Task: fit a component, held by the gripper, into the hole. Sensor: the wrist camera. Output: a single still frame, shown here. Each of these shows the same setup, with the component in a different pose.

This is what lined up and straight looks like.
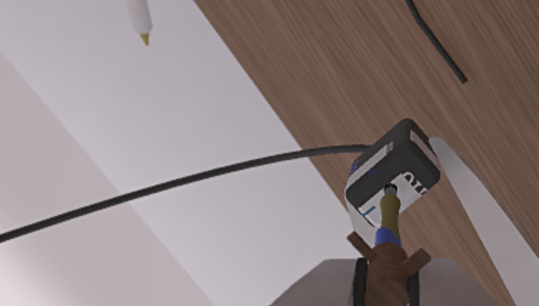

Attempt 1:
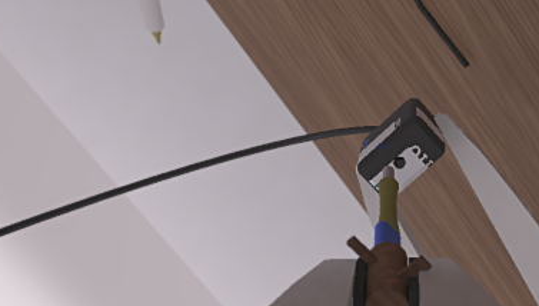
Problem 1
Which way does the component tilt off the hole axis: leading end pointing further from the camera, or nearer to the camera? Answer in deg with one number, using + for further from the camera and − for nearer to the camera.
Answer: -7

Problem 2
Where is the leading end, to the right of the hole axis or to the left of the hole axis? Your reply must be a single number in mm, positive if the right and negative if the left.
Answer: -3.3
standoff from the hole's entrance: 21.5 mm

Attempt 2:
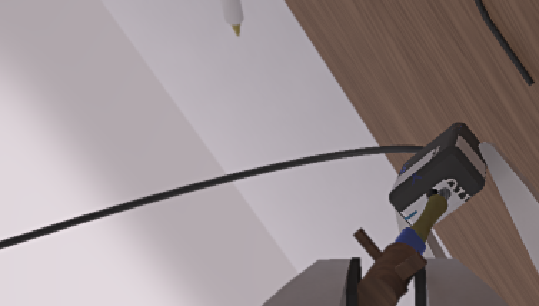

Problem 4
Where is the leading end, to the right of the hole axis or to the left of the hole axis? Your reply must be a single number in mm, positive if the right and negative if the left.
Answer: 3.3
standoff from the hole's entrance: 0.5 mm
